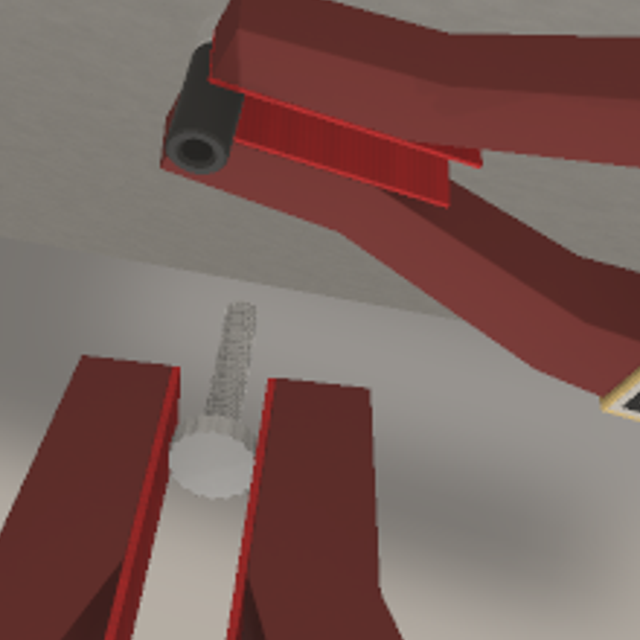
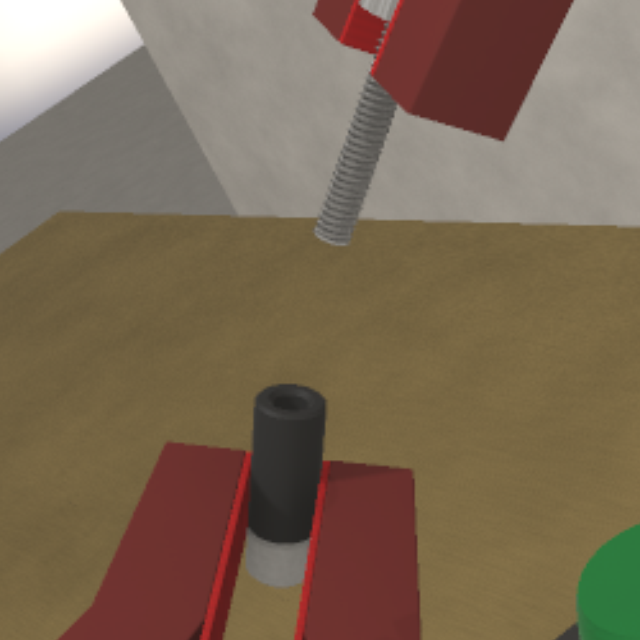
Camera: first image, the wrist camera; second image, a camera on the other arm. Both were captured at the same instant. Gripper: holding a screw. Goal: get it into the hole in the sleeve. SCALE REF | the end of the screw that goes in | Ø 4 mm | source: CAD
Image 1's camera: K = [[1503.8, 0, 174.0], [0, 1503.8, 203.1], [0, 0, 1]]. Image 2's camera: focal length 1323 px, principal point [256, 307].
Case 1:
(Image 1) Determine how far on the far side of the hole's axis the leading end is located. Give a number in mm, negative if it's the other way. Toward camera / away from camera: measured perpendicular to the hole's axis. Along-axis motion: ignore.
-1.7
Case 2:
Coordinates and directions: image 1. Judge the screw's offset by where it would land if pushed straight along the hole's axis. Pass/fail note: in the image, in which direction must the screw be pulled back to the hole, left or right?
Left
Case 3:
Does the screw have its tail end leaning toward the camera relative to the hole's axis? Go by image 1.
Yes
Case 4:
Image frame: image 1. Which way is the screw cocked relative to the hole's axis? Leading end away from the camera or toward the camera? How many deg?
14 degrees away
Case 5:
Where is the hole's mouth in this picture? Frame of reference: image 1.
[196, 153]
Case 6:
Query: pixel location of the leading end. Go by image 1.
[242, 312]
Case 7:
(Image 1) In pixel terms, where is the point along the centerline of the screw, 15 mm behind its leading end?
[225, 396]
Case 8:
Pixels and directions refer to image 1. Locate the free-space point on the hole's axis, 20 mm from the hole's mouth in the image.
[162, 271]
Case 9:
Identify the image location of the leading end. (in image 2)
[331, 237]
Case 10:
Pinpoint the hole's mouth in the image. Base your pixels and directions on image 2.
[290, 399]
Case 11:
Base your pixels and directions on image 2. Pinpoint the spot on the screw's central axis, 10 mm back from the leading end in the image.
[362, 146]
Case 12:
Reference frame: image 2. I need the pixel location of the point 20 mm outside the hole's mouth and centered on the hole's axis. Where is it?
[301, 238]
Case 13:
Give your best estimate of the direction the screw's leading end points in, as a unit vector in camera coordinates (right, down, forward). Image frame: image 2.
[-0.29, 0.87, 0.39]
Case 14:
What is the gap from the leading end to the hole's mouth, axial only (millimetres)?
24.2
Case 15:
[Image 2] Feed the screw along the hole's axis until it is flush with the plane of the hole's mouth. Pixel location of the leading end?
[315, 444]
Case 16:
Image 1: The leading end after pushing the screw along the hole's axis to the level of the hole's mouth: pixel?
[277, 165]
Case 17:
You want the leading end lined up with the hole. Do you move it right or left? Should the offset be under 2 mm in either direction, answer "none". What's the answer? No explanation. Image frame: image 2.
Left
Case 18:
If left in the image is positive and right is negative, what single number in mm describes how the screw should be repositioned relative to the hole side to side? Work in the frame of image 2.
+3.1 mm
